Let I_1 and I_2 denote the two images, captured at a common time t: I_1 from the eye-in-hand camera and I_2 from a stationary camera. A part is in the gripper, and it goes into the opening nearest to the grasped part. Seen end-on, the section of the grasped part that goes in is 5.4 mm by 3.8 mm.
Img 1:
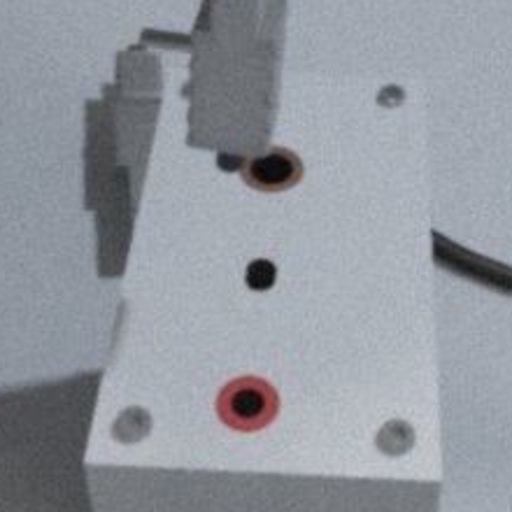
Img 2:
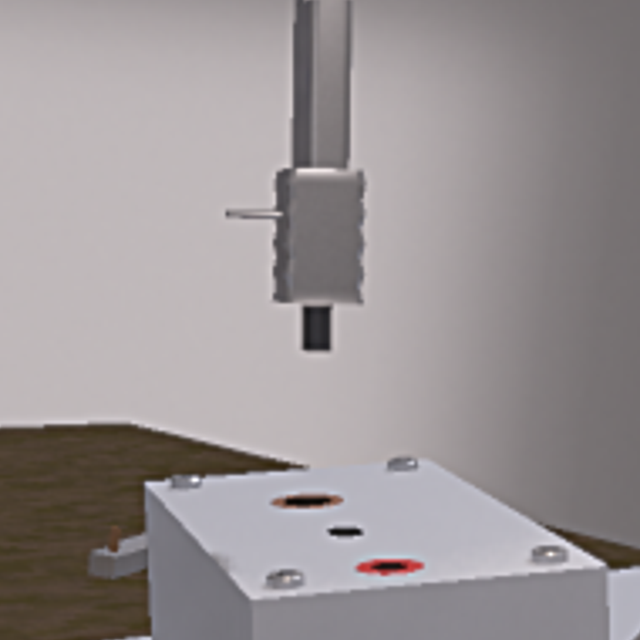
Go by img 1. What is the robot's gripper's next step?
Tilt the part's back end 5 degrees to the left and 3 degrees toward the viewer, pivoting on its tip. Roll it 4 degrees anticlockwise, as seen from its back end. Shift the part 3.6 mm to the right and 1.3 mm away from the viewer. Then slide it straight in.
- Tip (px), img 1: (231, 159)
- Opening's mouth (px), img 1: (260, 274)
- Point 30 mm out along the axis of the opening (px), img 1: (257, 123)
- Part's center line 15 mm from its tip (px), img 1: (237, 68)
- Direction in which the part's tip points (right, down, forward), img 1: [-0.09, 0.81, 0.57]
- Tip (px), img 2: (316, 350)
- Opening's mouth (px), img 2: (345, 531)
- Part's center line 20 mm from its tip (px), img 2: (319, 198)
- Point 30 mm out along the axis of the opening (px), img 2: (337, 309)
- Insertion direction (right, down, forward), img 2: [0.04, 0.99, 0.11]
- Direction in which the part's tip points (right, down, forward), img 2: [-0.02, 1.00, 0.03]
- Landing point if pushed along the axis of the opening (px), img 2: (323, 536)
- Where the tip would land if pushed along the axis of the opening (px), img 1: (236, 282)
